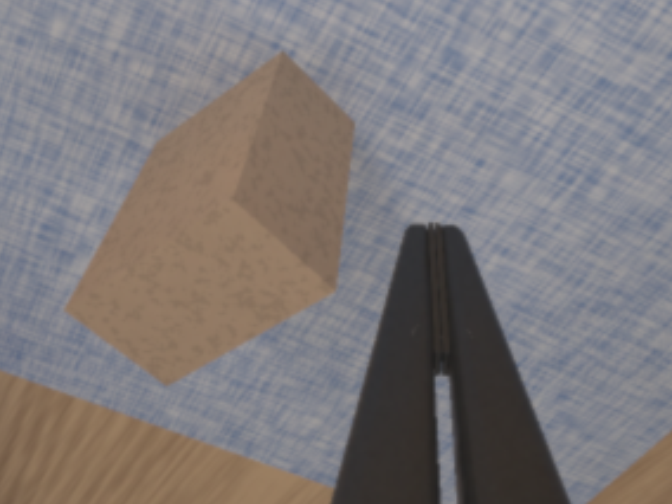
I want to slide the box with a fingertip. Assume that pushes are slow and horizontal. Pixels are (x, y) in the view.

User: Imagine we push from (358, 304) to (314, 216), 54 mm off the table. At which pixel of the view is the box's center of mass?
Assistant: (230, 203)

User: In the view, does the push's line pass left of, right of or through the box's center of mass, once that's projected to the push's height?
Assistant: Right of it

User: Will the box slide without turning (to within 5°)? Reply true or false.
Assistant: false
